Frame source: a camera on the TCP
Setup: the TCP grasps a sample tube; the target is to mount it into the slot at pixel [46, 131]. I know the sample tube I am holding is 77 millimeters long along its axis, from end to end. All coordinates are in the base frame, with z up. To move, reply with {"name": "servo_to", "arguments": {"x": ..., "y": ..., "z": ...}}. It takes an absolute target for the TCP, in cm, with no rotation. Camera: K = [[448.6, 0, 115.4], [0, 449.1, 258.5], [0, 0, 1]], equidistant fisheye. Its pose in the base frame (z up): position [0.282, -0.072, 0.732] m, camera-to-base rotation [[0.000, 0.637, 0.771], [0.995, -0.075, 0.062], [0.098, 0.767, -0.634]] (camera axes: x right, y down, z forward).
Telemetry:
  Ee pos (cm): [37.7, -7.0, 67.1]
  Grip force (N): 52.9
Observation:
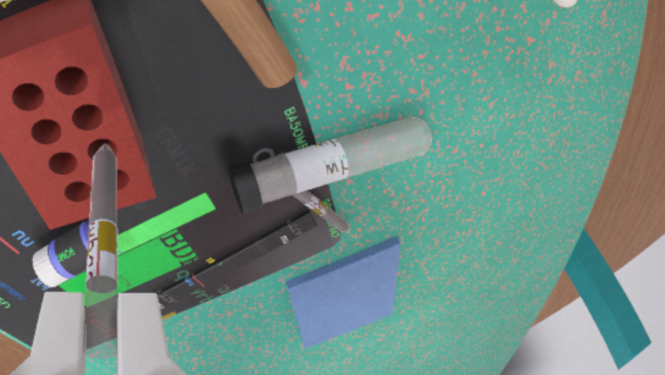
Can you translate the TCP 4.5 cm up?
{"name": "servo_to", "arguments": {"x": 37.7, "y": -7.0, "z": 71.6}}
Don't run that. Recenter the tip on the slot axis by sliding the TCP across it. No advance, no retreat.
{"name": "servo_to", "arguments": {"x": 37.9, "y": -9.1, "z": 67.1}}
